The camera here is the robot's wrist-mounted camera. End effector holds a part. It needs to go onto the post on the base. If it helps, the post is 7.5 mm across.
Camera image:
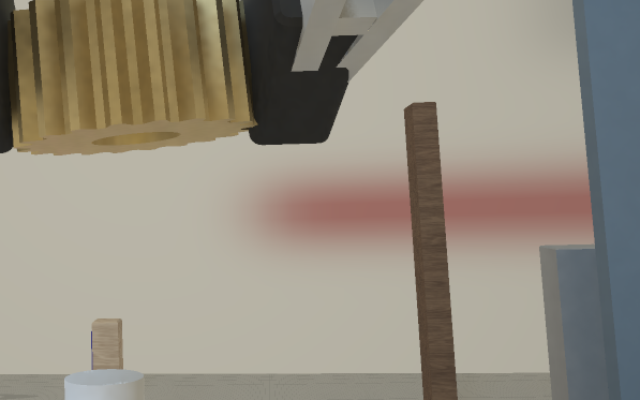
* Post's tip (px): (104, 376)
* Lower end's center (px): (136, 138)
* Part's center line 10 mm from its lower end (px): (126, 39)
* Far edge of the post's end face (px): (104, 369)
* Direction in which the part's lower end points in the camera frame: [0.10, 0.98, -0.16]
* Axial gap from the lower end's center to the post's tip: 22.5 mm
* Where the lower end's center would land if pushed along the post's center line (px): (143, 375)
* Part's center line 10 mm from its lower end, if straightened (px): (133, 38)
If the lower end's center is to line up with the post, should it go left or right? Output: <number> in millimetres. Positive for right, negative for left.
-3.7
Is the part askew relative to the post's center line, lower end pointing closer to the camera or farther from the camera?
Closer
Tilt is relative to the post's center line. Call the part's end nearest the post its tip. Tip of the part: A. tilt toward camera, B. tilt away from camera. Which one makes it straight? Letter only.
B
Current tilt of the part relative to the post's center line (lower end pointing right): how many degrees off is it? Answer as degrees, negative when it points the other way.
3.7
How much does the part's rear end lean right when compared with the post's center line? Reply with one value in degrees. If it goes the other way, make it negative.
-3.7
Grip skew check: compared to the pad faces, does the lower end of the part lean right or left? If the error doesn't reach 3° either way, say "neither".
Right
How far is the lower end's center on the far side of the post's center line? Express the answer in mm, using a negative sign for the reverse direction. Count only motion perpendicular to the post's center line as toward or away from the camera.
0.0
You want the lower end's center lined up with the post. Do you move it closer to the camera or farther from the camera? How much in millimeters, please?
0.0 mm
